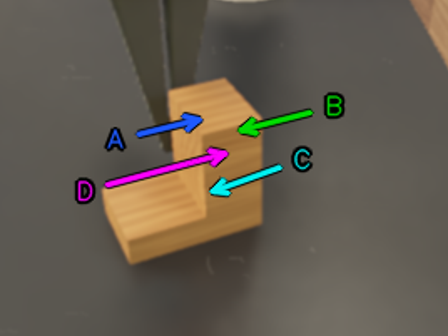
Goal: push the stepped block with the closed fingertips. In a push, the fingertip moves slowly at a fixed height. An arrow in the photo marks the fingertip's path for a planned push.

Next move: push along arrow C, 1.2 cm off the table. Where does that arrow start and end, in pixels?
From (279, 167) to (213, 191)

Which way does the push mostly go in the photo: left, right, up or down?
left

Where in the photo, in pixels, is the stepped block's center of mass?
(201, 172)

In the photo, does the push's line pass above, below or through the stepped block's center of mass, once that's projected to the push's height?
Through it

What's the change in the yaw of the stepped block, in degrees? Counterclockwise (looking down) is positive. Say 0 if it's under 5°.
0
